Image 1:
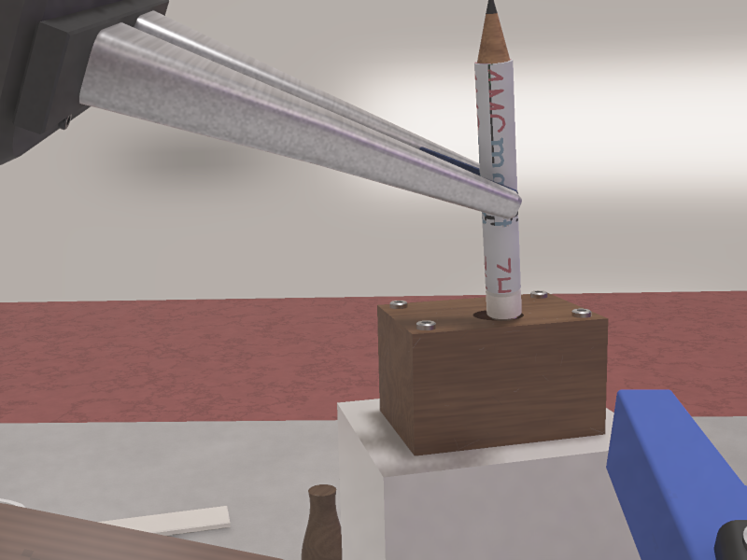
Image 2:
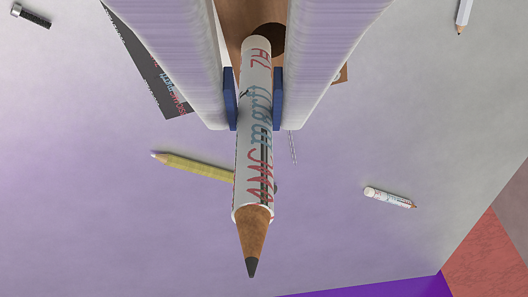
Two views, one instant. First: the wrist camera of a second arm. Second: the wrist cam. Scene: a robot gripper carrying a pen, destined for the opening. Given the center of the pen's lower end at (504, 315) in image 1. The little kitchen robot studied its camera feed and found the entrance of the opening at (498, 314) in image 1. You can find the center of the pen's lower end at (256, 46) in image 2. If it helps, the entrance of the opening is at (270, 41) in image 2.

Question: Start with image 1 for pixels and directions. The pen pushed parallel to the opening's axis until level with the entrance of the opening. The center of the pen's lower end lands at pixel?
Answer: (504, 318)
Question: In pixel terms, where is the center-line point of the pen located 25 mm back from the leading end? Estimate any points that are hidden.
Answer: (500, 232)
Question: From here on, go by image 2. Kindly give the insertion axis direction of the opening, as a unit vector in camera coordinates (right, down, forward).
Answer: [-0.19, -0.74, 0.64]
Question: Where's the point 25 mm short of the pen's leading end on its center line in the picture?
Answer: (255, 92)
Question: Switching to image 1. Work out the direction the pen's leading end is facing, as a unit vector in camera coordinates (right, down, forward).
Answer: [0.09, 0.93, 0.36]
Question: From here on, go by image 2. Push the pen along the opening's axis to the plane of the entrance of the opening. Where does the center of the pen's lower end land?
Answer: (255, 44)
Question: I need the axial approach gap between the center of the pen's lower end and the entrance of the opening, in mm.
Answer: 0.9
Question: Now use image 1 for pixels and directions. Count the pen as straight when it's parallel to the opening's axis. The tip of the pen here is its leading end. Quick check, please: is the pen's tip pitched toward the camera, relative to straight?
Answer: No
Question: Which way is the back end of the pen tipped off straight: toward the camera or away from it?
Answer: The back end is tipped toward the camera.
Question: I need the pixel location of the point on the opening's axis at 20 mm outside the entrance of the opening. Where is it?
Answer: (498, 247)
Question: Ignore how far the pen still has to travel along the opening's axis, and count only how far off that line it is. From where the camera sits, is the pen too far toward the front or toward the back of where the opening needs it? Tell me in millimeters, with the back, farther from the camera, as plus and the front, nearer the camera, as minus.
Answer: -4.7 mm
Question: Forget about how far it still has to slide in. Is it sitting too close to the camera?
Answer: Yes
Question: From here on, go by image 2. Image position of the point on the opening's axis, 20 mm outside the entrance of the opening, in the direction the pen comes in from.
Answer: (282, 79)
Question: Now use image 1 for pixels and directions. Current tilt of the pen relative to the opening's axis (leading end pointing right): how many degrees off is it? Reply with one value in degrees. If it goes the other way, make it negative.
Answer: 2.4
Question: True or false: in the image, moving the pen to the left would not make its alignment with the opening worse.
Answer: True
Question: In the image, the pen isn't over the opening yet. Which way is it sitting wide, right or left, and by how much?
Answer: Right, 1.8 mm
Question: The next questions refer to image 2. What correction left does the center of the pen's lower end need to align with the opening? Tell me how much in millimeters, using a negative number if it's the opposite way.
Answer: -5.0
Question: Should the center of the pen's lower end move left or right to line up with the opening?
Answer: Right
